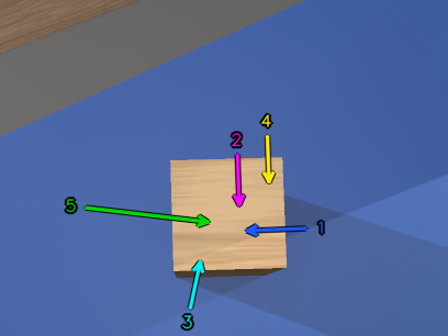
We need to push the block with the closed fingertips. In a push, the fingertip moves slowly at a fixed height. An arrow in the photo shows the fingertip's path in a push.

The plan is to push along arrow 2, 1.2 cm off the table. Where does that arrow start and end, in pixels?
From (237, 155) to (239, 204)

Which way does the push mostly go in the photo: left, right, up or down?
down

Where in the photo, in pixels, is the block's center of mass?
(223, 224)

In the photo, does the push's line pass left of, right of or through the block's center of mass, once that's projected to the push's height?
Right of it

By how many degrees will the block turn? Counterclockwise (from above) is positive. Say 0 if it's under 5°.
-12
